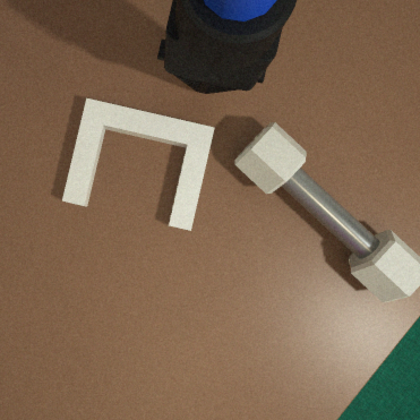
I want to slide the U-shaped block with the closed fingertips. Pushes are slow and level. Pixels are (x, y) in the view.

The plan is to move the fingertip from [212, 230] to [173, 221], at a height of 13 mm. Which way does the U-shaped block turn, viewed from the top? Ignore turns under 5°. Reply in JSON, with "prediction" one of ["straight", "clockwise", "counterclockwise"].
{"prediction": "clockwise"}
